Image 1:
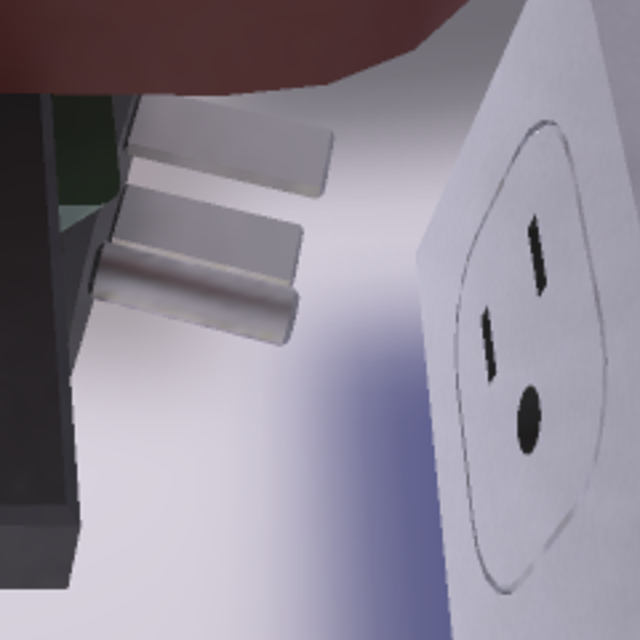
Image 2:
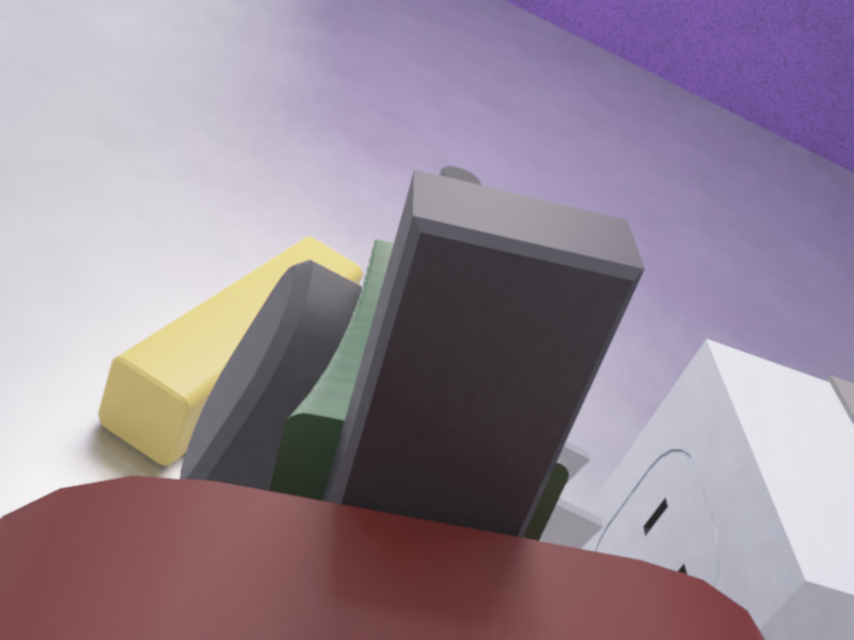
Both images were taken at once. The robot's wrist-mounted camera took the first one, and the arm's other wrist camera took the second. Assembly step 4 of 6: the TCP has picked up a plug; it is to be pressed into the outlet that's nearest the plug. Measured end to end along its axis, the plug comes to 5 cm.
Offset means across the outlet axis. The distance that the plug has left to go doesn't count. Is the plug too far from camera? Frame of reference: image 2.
No
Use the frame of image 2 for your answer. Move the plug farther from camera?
Yes
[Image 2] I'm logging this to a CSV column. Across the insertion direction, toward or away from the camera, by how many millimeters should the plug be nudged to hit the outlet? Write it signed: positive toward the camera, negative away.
-5.1
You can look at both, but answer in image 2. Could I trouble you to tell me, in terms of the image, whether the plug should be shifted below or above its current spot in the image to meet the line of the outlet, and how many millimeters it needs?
Below, 2.8 mm
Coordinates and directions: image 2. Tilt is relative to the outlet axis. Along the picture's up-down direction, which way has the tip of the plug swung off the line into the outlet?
Downward
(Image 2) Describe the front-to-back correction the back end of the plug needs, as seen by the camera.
Leaning away from the camera
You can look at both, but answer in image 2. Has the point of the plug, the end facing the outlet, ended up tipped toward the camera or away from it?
Away from it
